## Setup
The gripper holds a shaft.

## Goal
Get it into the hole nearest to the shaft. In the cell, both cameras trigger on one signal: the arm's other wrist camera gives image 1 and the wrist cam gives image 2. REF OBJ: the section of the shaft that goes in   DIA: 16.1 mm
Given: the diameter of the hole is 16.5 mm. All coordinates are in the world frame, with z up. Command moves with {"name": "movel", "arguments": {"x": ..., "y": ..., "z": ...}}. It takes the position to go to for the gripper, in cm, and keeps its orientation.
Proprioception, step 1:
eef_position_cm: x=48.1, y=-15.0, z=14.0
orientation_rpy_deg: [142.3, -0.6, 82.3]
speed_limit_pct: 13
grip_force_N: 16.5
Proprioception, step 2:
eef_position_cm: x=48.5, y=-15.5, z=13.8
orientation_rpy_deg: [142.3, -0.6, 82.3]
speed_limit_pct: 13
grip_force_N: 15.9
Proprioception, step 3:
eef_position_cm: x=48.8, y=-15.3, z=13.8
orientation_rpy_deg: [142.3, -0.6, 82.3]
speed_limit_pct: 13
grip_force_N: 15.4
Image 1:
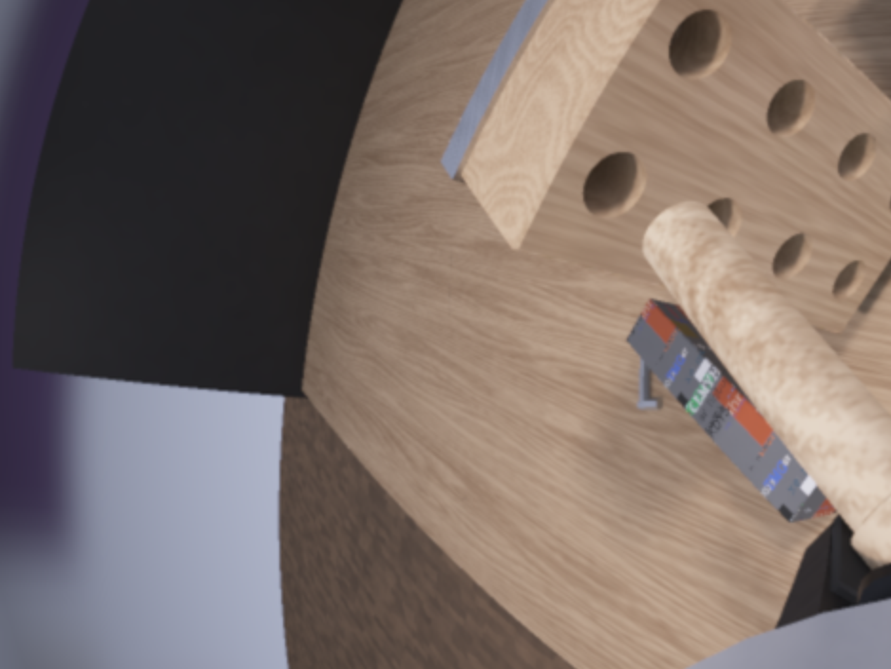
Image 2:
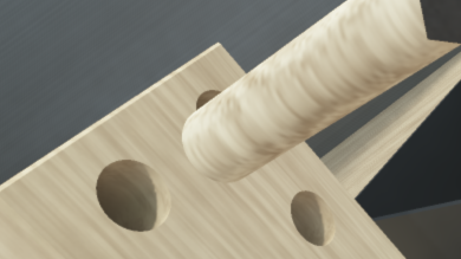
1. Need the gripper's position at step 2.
x=48.5, y=-15.5, z=13.8
